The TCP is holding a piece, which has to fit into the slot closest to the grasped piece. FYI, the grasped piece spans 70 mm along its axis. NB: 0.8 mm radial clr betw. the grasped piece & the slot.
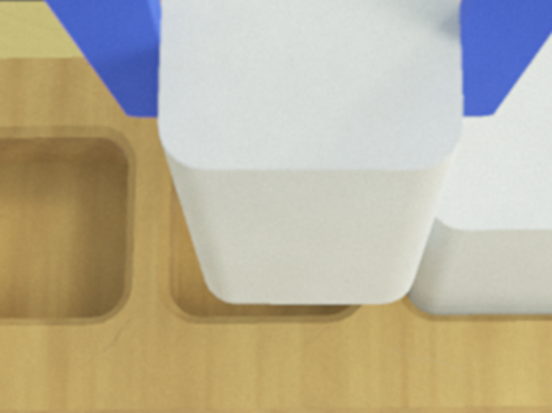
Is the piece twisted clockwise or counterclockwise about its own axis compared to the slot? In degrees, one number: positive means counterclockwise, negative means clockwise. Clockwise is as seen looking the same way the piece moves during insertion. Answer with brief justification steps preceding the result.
Across its tip, its midline runs from x=205, y=202 to x=412, y=202
Matched to the slot, that would run from x=205, y=202 to x=412, y=201
So it's rolled about 0°
=> 0
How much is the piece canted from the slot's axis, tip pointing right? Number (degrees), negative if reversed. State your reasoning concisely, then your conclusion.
Tip at x=309, y=202
50 mm back along its center line: x=310, y=90
If it were straight, that would be at x=301, y=88
The difference has a component of 8.4 px right
At about 7.92 px/mm, that's 8.4 / 7.92 = 1.1 mm
Its top leans asin(1.1 / 50) = 1° that way, so its tip points left
=> -1
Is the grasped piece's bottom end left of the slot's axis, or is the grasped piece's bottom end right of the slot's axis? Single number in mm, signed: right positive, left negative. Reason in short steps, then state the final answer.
Tip at x=309, y=202, slot at x=263, y=221
Gap along the axis ≈ 30.5 mm
Pushed straight in, it lands at x=312, y=250
Its miss has a component of 44.4 px right
Scale that way ≈ 5.44 px/mm
Offset = 44.4 / 5.44 = 8.2 mm
=> 8.2
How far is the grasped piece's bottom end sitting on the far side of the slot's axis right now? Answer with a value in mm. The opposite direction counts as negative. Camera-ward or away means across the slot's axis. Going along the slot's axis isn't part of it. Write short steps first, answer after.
Tip at x=309, y=202, slot at x=263, y=221
Gap along the axis ≈ 30.5 mm
Pushed straight in, it lands at x=312, y=250
Its miss has a component of 34.8 px toward the camera
Scale that way ≈ 5.24 px/mm
Offset = 34.8 / 5.24 = 6.6 mm
=> -6.6
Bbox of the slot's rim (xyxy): [167, 130, 360, 315]
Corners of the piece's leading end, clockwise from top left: x=207, y=104, x=410, y=104, x=414, y=303, x=203, y=303
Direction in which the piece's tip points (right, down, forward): [0.00, 0.26, 0.96]
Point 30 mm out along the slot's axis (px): x=254, y=170
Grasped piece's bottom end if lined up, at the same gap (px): x=254, y=170
